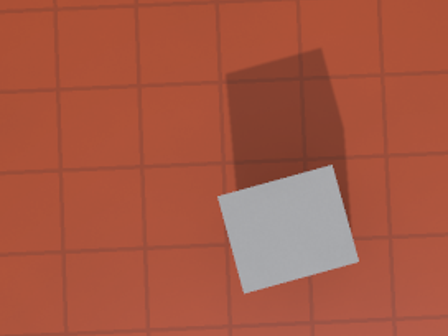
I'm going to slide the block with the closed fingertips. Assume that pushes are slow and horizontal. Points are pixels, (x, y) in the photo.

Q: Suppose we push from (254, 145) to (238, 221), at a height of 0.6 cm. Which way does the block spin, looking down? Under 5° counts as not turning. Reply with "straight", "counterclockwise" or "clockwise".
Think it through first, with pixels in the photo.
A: In the photo, it goes mostly down.
The center of mass is at (292, 230).
The push's line passes left of the center of mass.
Pushing down, left of the center of mass, turns it counterclockwise.
Answer: counterclockwise
